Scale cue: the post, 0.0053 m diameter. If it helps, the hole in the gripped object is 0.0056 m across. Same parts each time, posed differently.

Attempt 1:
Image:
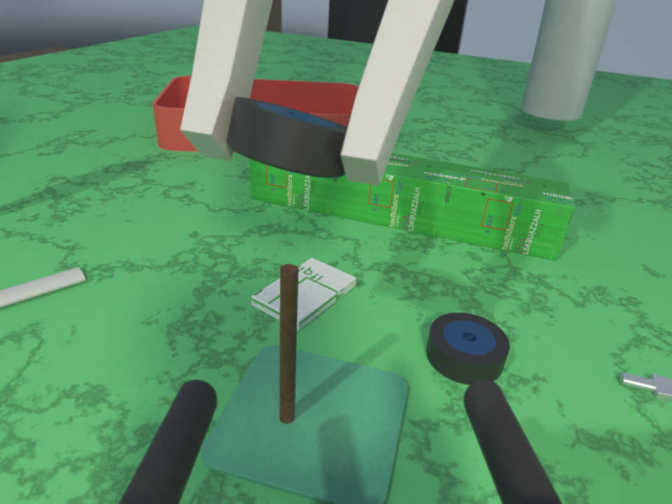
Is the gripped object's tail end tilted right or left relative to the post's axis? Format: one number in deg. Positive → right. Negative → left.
13

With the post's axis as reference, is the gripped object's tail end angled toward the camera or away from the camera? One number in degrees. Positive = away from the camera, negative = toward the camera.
11

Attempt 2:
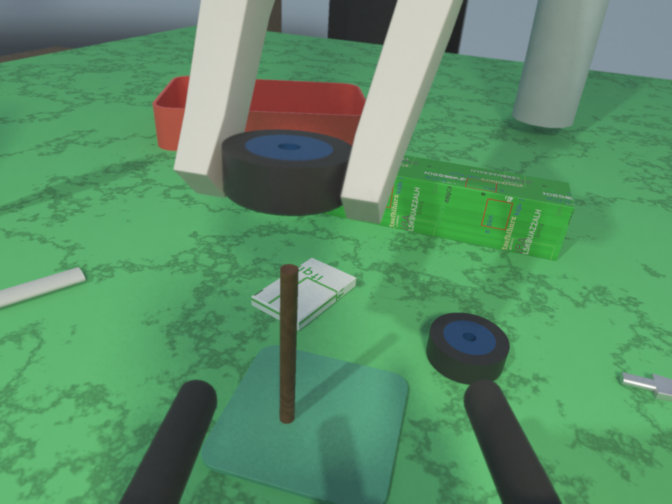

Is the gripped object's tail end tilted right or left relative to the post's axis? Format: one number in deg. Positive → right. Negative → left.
1

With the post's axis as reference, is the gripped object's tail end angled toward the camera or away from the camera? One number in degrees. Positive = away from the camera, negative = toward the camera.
3

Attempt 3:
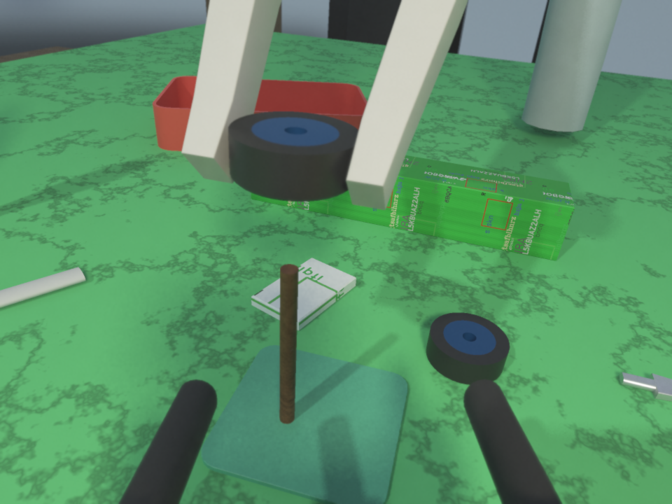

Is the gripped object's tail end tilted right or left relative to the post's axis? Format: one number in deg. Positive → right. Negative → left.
1

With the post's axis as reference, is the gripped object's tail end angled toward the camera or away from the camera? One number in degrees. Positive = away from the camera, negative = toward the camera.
0

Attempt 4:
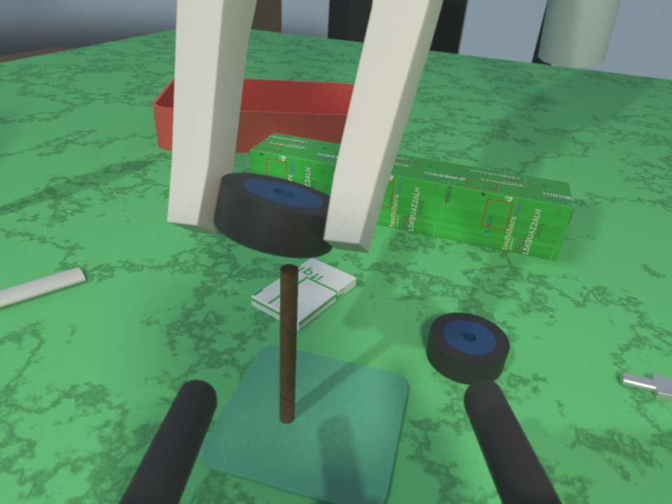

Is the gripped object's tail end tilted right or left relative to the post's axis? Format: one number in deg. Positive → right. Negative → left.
13

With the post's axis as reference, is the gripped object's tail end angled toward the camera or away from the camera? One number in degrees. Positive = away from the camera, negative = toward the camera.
10

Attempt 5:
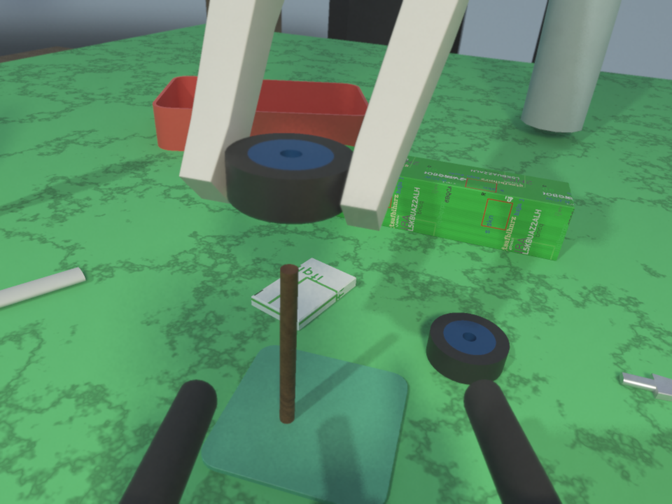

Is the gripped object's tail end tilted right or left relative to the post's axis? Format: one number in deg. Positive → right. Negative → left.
0

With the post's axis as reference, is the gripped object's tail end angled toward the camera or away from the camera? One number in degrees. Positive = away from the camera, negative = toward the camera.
0

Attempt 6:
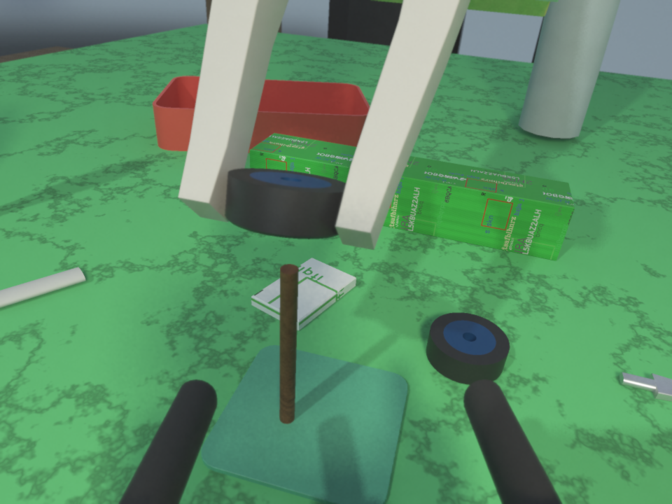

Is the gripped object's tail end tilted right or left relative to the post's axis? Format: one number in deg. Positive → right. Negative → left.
5

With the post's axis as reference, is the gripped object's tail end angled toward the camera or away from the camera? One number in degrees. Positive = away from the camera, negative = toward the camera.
14

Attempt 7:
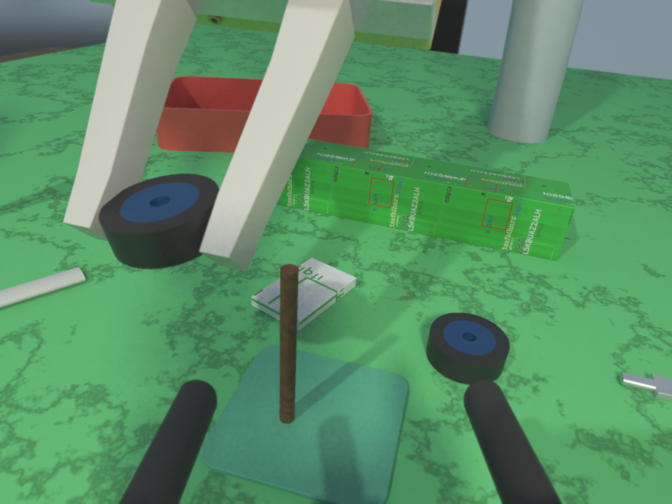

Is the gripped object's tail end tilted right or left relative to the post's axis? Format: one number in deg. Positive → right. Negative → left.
-10

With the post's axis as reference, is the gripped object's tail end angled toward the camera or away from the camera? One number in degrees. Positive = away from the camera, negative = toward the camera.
-3

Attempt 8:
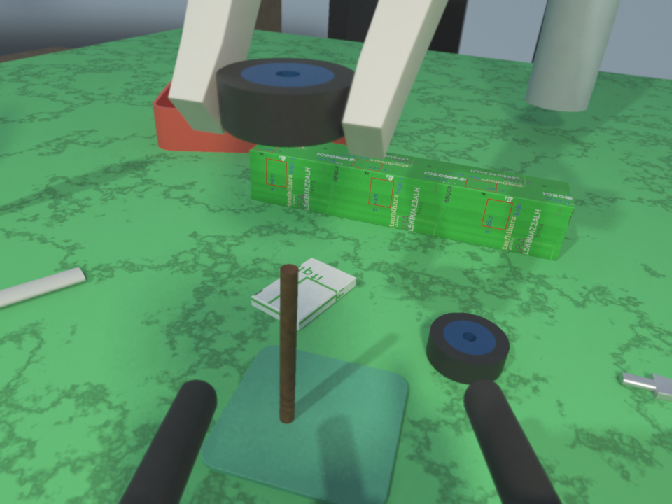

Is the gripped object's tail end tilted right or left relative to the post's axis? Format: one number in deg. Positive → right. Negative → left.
-2

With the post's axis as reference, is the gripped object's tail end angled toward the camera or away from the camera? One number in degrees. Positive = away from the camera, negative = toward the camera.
-2
